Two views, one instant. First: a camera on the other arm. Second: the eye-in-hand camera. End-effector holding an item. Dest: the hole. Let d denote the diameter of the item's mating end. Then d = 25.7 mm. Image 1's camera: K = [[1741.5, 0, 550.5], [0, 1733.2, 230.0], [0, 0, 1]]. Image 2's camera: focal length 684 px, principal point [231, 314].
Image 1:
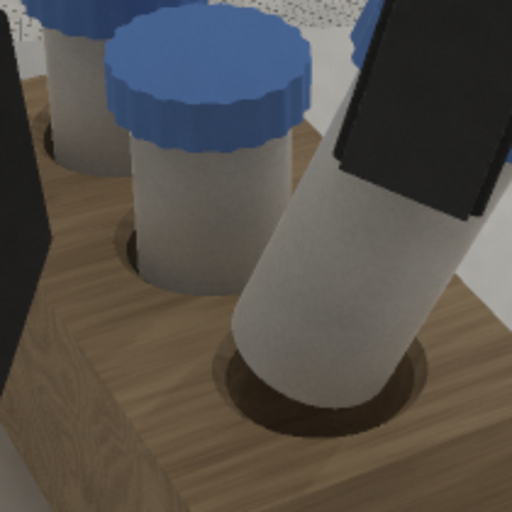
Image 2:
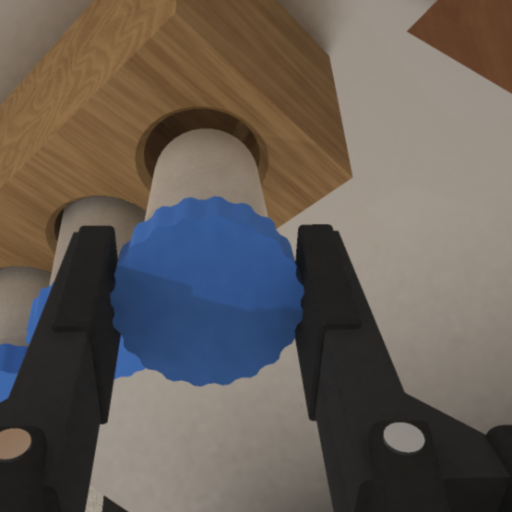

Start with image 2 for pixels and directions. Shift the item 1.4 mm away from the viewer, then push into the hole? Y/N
No. That move goes the wrong way. Tilt the item's rear end 22.0° away from the viewer, pivoting on its tip. Move the item 1.4 mm toward the viewer. Then slide it straight in.
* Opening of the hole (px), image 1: [320, 365]
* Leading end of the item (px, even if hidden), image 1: [310, 346]
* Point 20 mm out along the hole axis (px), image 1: [322, 263]
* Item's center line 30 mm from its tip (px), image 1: [386, 212]
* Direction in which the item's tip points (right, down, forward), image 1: [-0.44, 0.68, 0.59]
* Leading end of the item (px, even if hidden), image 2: [206, 179]
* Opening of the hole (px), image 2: [202, 163]
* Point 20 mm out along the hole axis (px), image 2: [201, 219]
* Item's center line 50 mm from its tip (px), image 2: [207, 268]
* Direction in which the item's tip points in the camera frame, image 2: [-0.04, -0.50, 0.87]
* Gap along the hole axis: 4.5 mm
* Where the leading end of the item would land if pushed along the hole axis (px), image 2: [206, 167]
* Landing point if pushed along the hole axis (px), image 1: [310, 368]
